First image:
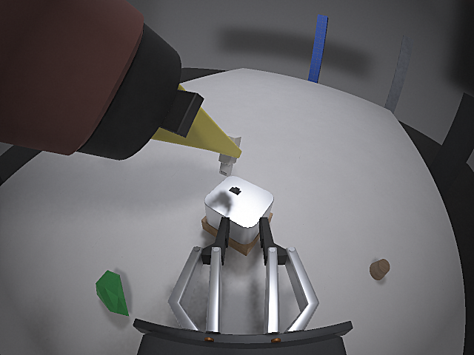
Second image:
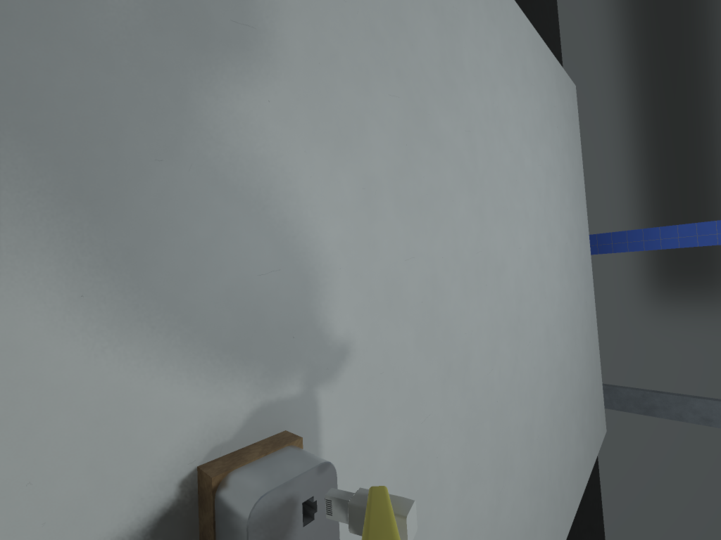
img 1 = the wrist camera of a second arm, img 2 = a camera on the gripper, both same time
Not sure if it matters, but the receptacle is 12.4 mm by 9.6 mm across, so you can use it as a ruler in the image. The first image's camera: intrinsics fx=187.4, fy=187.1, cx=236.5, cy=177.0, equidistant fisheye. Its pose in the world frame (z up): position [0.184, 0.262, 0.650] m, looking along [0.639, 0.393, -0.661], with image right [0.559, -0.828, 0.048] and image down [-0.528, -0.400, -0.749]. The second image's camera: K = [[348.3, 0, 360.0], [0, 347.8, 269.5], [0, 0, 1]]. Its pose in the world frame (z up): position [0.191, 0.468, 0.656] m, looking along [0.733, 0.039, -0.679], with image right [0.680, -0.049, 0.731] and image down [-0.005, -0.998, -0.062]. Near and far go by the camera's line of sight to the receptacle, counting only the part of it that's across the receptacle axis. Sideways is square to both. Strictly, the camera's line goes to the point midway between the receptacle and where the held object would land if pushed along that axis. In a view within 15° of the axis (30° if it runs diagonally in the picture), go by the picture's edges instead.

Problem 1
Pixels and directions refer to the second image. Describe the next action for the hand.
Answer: Swing the held Ethernet plug's rear end 12° toward the bottom of the picture and 12° nearer to the camera, pivoting on its tip. Move the held Ethernet plug 0.008 m toward the bottom of the picture and 0.011 m further from the camera. Then slide it straight in.
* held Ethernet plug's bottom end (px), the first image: (224, 174)
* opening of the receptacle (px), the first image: (235, 190)
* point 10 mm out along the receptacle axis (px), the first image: (235, 184)
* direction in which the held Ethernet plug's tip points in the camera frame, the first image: [-0.20, 0.88, 0.44]
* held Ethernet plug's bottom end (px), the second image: (328, 502)
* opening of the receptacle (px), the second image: (308, 511)
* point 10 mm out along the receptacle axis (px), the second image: (320, 518)
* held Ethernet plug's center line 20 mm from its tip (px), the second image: (363, 511)
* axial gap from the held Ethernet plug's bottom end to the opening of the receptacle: 0.020 m
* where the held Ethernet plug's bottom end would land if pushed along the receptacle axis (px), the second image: (304, 488)
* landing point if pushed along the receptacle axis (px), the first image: (224, 187)

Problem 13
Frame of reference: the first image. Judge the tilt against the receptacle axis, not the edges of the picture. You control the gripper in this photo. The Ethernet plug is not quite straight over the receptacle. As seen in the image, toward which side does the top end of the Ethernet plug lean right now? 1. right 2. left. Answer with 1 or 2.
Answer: 1

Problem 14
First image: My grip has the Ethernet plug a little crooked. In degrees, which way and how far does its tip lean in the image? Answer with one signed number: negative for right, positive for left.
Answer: 9°
